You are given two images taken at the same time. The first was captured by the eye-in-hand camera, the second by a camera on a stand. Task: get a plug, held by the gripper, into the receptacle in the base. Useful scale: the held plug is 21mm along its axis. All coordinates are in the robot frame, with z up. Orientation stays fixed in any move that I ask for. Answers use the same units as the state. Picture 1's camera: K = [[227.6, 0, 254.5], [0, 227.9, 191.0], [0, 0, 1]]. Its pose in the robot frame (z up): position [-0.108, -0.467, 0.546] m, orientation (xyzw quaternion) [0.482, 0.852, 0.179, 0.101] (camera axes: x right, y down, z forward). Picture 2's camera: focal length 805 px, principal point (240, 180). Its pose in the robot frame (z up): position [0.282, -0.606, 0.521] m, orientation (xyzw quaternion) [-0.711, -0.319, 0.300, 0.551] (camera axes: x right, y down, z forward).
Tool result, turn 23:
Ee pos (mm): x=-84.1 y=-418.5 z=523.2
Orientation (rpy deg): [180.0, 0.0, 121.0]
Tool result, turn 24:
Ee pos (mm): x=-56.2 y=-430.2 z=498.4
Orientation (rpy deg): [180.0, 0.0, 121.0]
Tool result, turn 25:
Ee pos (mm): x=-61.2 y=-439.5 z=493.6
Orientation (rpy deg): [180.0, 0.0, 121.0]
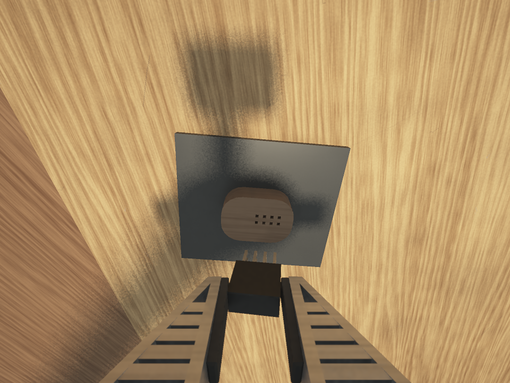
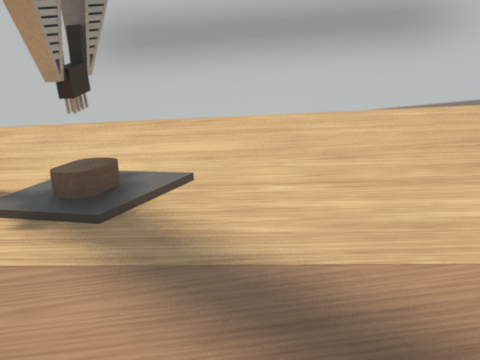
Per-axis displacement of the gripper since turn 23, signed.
x=22.9 y=-21.0 z=-29.6
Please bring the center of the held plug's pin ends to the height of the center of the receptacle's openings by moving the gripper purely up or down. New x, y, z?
x=-61.2 y=-439.5 z=467.9
